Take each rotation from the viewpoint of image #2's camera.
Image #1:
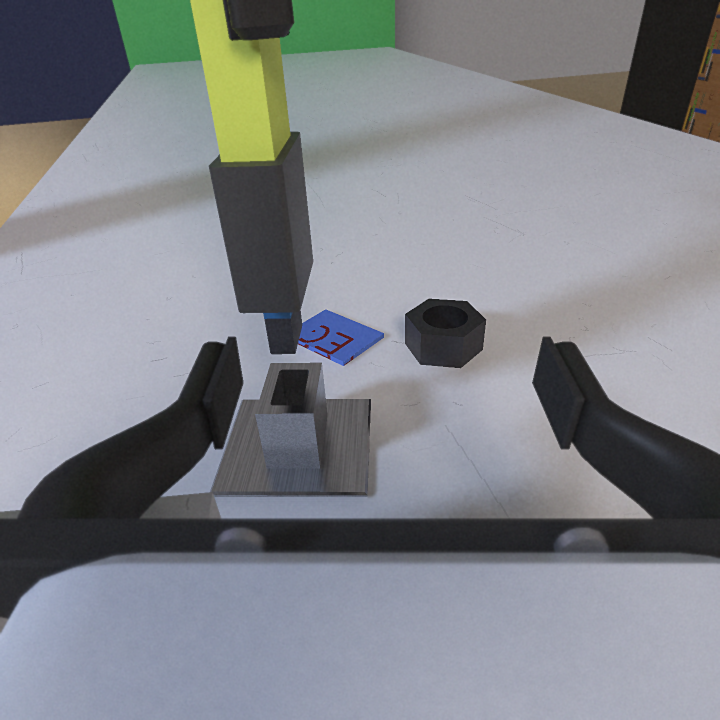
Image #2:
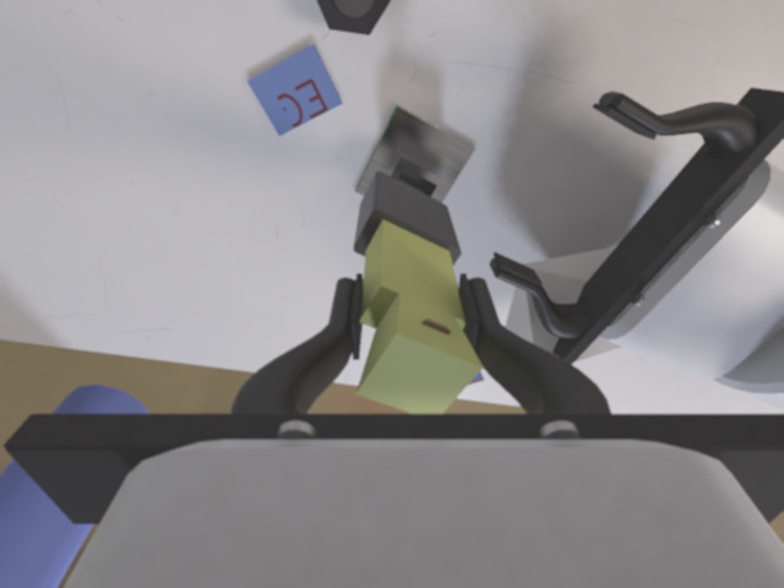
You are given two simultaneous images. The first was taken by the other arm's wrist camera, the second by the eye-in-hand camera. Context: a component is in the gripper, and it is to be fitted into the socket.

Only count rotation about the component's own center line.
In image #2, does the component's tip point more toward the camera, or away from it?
Away

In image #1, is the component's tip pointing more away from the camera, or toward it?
Away

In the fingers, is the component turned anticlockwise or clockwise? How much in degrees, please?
Clockwise, 27°

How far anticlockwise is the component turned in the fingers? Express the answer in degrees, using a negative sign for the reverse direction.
-27
